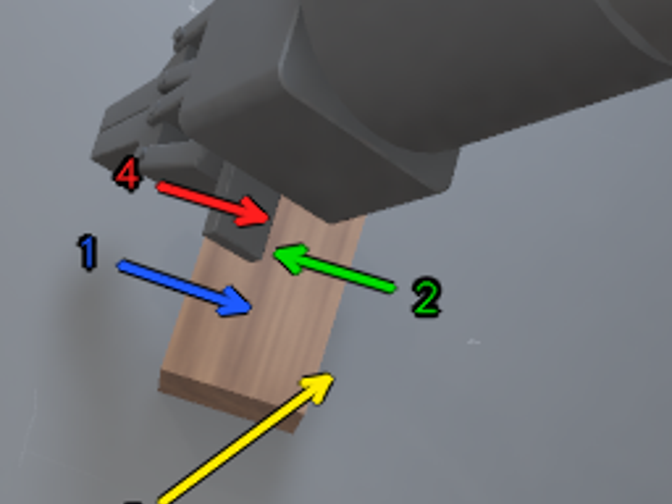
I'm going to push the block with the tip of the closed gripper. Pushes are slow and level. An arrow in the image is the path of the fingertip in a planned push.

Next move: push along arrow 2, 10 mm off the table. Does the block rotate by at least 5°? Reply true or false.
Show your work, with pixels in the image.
The push goes from (391, 287) to (279, 253).
In the image, it goes mostly left.
The center of mass is at (260, 302).
The push's line passes above the center of mass.
Pushing left, above the center of mass, turns it counterclockwise.
Answer: true
